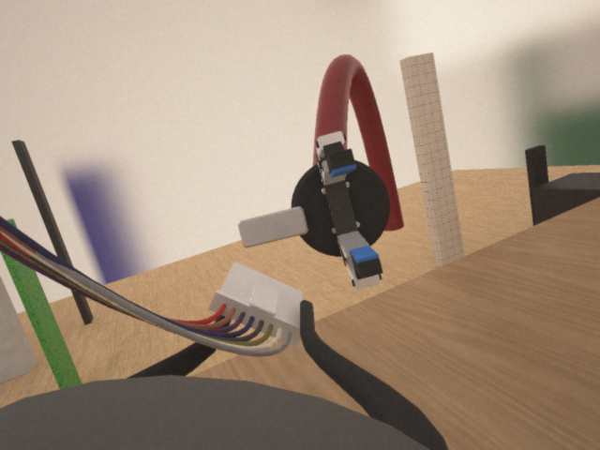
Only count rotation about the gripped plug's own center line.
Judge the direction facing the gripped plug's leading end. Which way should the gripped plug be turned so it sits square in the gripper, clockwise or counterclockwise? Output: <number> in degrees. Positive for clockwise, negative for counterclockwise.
25.7
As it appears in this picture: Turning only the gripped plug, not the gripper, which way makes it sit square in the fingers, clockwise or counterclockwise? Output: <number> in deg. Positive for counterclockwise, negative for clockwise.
25.7
